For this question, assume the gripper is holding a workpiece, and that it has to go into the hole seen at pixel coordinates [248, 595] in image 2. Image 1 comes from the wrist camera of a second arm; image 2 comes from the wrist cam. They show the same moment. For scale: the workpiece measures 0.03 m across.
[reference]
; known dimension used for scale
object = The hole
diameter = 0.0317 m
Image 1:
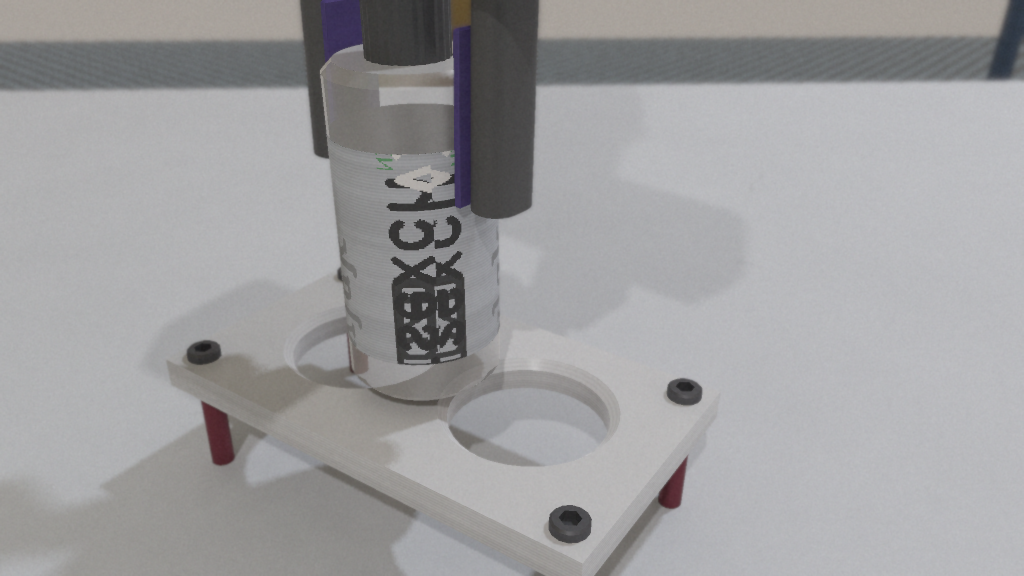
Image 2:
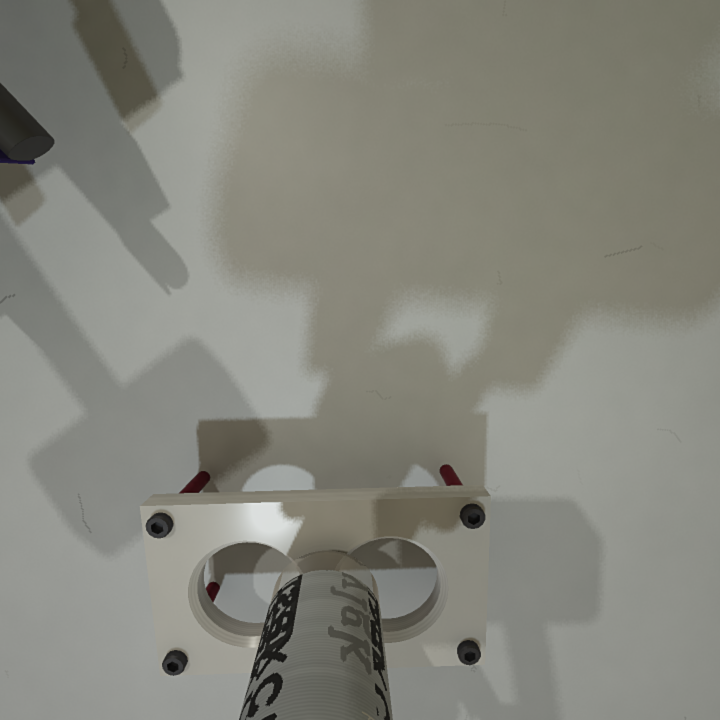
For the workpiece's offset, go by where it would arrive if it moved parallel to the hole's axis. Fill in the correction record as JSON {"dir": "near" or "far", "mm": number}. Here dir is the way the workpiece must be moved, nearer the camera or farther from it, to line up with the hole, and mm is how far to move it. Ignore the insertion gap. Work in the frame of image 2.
{"dir": "far", "mm": 8.0}
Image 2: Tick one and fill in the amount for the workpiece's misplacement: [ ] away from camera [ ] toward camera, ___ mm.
Toward camera, 8.0 mm
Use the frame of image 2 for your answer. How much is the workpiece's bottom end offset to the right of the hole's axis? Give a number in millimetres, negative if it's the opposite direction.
22.1
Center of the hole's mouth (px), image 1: [528, 407]
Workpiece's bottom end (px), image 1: [426, 363]
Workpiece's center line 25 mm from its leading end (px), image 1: [420, 252]
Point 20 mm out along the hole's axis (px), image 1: [531, 317]
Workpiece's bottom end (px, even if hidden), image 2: [326, 593]
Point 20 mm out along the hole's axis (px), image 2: [222, 664]
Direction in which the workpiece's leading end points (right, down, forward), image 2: [-0.04, -0.14, 0.99]
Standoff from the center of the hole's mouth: 2.4 mm
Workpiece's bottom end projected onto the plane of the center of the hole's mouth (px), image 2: [327, 586]
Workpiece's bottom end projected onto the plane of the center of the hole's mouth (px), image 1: [427, 373]
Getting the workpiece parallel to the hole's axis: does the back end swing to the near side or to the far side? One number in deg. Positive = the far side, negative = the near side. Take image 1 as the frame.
-0.5
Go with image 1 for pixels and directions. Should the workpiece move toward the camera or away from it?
toward
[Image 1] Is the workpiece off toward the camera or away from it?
away
